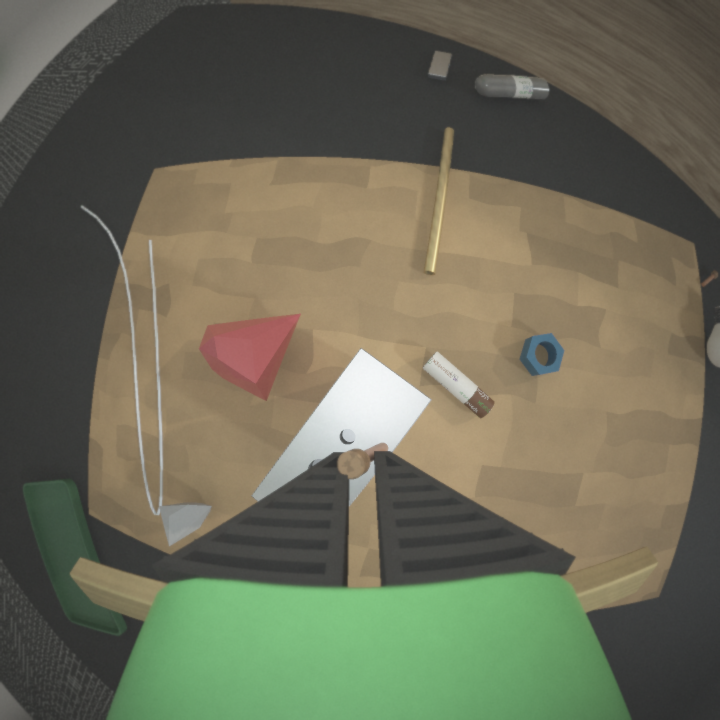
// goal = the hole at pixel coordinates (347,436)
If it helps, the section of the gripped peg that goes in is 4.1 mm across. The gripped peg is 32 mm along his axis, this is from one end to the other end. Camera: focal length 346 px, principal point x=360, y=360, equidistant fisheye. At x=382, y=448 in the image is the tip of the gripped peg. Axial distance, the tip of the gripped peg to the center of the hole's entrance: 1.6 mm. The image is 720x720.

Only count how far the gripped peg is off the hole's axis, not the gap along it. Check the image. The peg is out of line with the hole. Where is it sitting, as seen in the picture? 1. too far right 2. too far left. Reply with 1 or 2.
1
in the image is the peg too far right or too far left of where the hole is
too far right
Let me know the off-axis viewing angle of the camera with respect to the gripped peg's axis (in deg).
17 deg
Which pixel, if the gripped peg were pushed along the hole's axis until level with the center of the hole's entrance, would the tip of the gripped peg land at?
x=382, y=447
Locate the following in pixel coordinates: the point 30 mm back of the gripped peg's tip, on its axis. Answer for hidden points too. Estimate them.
x=353, y=463
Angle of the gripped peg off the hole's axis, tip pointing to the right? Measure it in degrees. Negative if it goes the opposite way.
+14
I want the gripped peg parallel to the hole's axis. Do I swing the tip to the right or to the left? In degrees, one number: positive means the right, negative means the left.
-14
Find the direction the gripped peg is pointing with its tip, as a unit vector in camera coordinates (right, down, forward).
[0.32, 0.10, 0.94]
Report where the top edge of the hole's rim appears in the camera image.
x=347, y=428
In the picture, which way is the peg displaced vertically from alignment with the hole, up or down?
Down
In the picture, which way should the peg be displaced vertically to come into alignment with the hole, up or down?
Up
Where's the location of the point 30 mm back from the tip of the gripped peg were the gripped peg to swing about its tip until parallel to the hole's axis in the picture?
x=380, y=464
